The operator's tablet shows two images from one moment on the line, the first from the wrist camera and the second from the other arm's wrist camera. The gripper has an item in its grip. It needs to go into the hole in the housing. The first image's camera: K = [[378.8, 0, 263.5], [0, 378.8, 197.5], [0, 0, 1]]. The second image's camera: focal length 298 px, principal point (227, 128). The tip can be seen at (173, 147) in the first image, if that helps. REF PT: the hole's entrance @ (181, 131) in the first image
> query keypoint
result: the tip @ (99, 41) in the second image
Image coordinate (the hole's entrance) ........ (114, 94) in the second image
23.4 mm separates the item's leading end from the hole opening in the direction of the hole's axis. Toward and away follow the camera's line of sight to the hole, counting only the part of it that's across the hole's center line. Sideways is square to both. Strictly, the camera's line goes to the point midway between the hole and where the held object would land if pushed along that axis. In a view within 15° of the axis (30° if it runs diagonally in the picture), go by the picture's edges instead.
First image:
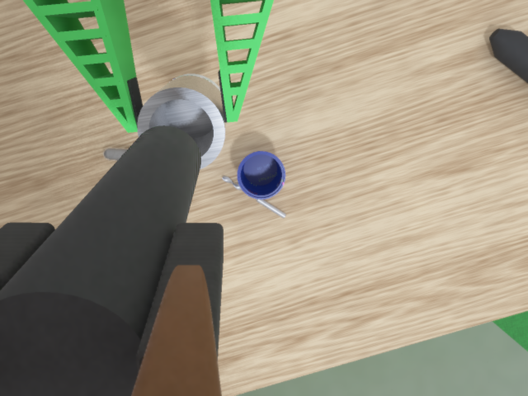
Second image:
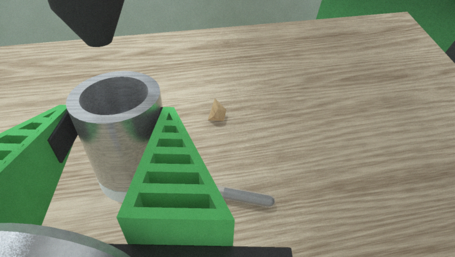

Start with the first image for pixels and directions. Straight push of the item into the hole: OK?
Yes. It's lined up and straight, so slide it straight in.
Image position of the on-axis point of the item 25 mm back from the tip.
(161, 170)
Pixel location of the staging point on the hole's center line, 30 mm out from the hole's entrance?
(170, 152)
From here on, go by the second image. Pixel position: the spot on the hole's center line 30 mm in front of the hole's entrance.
(94, 24)
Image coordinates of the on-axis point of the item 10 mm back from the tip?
(91, 14)
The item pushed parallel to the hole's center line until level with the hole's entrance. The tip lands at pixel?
(114, 94)
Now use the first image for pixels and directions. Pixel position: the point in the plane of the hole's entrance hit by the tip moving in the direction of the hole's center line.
(181, 131)
